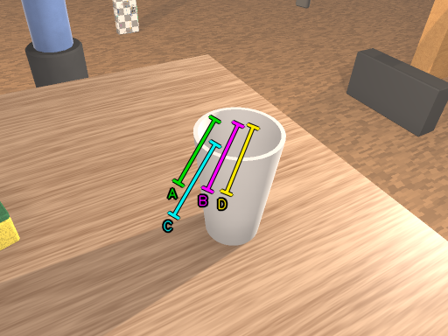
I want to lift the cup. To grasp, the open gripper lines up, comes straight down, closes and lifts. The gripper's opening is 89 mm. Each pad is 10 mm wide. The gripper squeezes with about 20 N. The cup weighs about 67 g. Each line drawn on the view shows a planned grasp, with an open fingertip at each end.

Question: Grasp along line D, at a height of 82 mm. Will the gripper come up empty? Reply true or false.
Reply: false
